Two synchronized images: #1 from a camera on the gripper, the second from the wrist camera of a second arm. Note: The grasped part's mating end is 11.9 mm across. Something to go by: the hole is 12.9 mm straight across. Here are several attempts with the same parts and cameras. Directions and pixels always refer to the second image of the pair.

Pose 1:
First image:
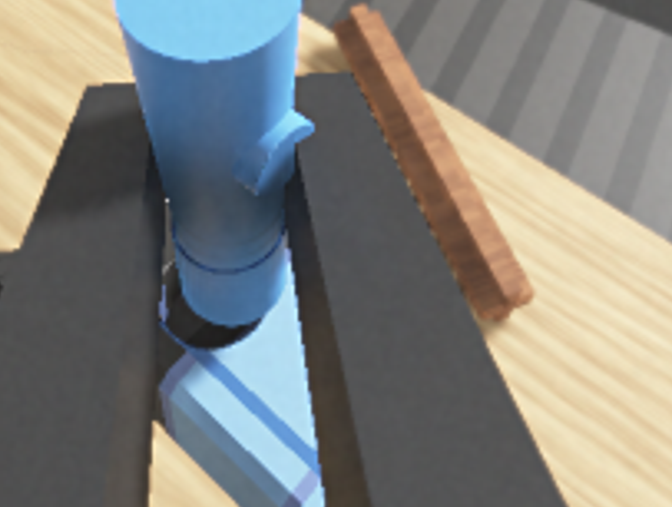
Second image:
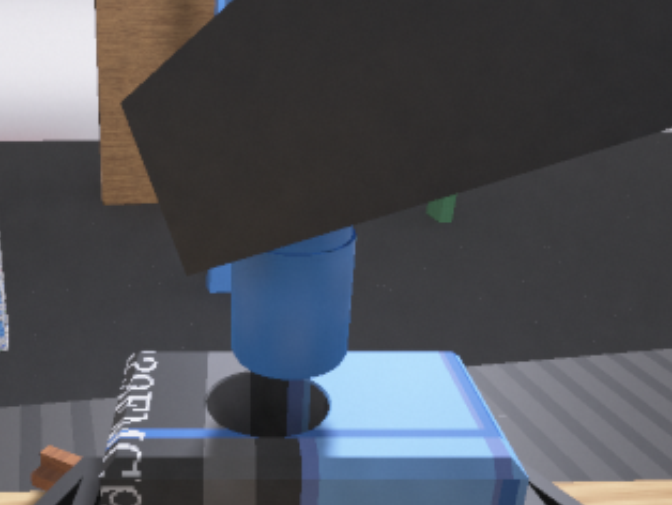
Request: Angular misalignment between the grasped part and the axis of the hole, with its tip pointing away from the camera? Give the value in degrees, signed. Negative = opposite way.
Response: 1.8
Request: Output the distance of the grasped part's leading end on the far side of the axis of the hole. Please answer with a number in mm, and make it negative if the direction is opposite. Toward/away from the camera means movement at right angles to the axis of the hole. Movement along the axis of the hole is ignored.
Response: 1.5
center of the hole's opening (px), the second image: (267, 401)
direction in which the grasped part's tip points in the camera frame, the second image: [0.01, 0.89, 0.47]

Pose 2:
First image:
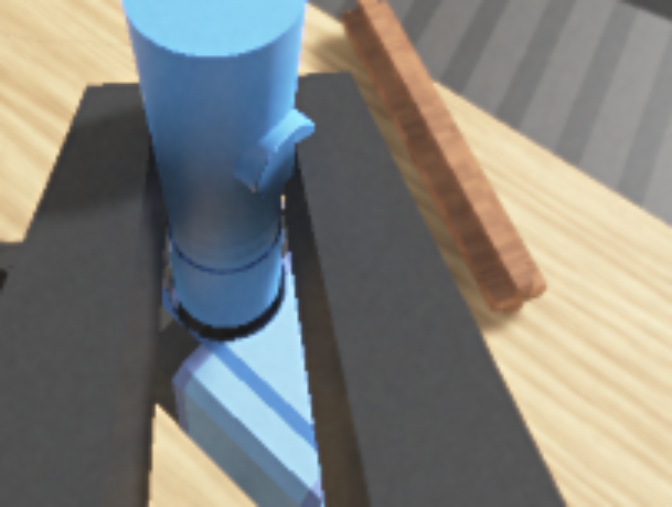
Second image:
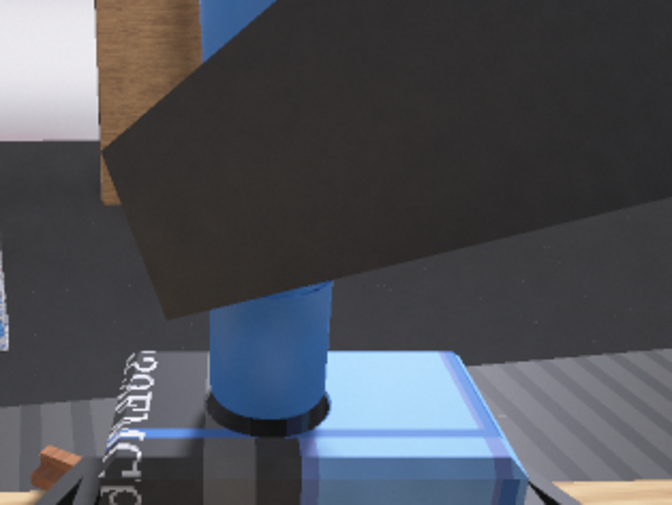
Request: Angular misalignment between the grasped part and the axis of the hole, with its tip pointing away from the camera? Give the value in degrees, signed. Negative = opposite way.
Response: 0.2
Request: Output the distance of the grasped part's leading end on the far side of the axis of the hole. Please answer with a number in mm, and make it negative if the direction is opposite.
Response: 0.1
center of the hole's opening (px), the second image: (267, 401)
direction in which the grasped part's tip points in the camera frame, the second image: [0.00, 0.90, 0.44]

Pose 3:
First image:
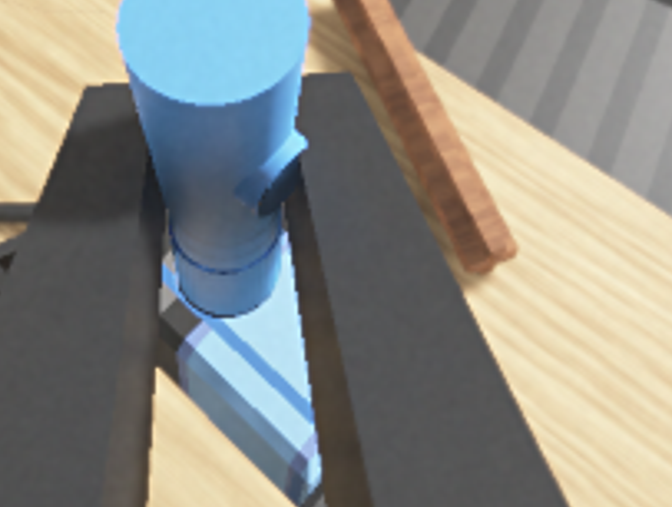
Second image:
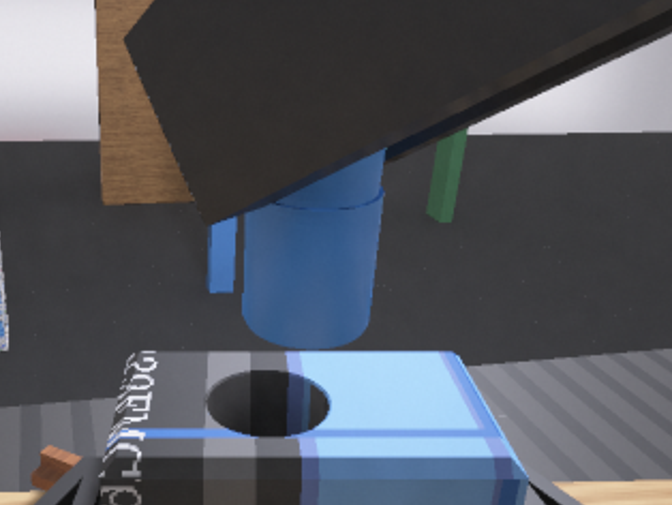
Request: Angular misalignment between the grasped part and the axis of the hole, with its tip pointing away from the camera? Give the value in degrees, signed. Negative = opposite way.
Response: 2.5
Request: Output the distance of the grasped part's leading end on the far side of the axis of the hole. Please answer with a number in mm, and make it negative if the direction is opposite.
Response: -2.5
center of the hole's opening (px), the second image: (267, 401)
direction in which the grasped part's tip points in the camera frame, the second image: [-0.01, 0.88, 0.48]

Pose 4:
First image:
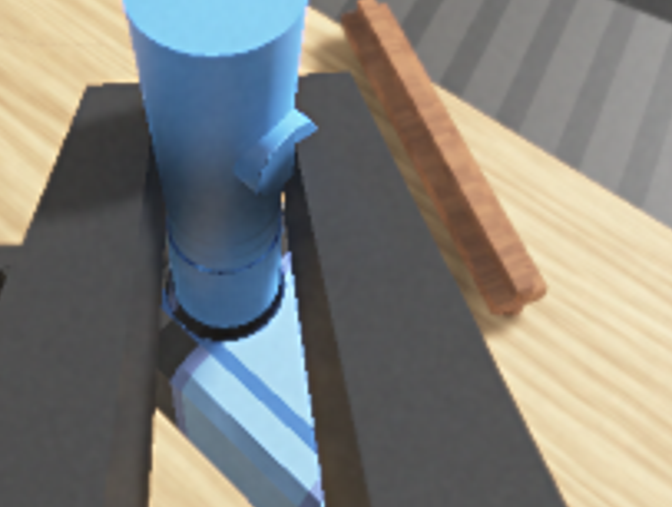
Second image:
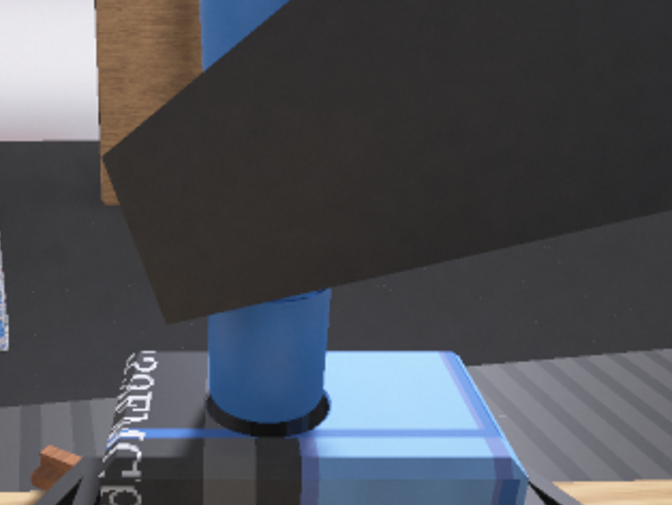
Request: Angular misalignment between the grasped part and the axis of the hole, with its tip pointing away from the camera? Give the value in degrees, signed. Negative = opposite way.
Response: 0.2
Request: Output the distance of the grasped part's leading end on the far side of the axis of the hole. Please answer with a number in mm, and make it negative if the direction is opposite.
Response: 0.3
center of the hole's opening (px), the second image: (267, 401)
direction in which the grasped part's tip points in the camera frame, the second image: [-0.01, 0.90, 0.44]

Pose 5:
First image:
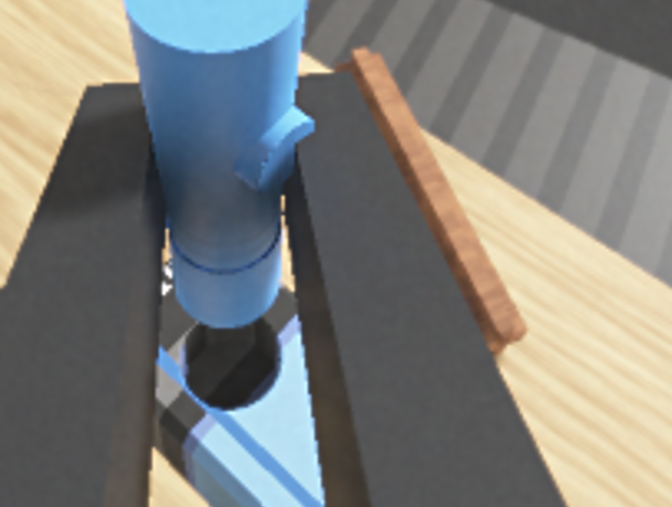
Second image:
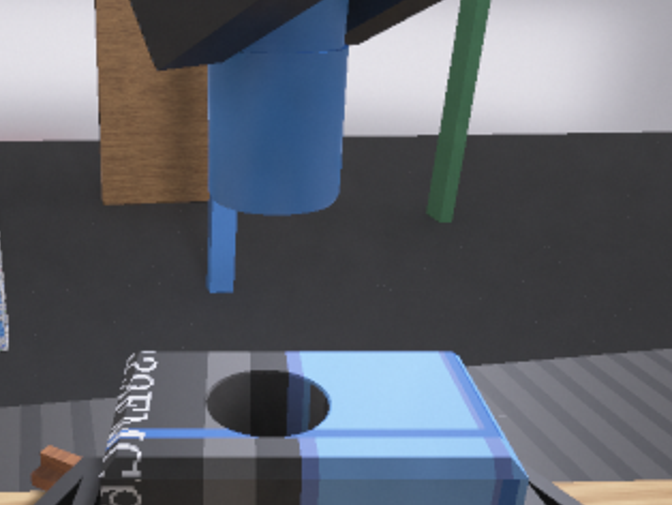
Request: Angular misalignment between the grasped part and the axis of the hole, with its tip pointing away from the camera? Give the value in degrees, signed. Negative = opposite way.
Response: 0.0
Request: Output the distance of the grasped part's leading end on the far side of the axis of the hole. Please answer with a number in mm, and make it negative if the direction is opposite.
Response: 0.0
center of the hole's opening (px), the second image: (267, 401)
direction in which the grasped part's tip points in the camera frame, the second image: [0.00, 0.90, 0.44]

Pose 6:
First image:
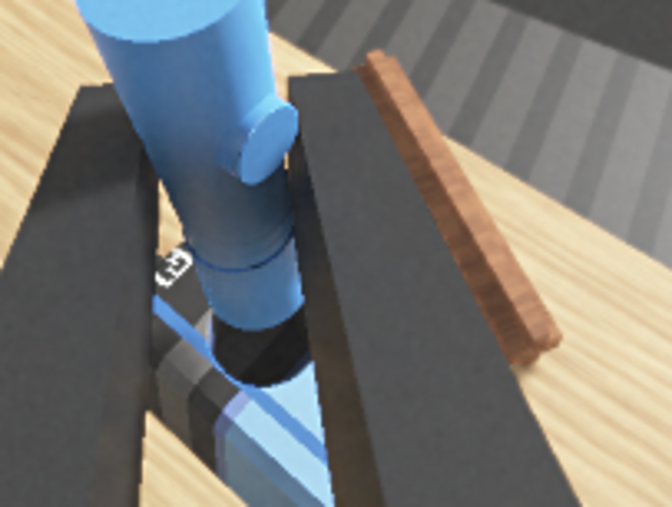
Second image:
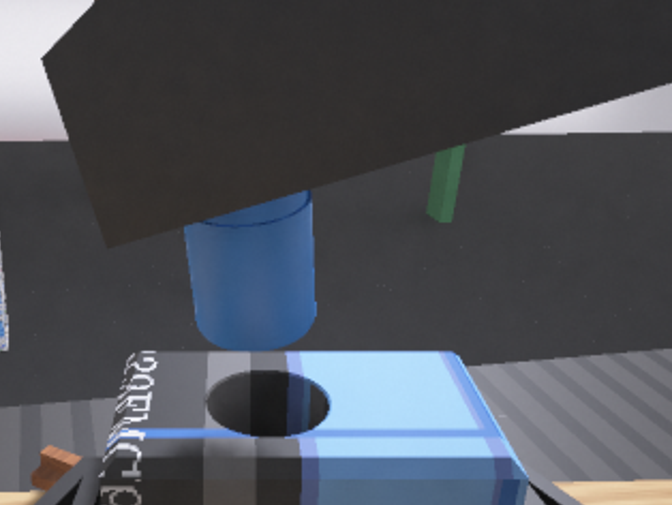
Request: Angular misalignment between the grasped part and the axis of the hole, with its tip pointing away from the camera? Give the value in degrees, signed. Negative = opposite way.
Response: 6.9
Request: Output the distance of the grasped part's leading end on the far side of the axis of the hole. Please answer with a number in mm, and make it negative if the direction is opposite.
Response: 0.5
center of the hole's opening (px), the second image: (267, 401)
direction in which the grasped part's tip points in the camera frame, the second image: [0.09, 0.84, 0.54]
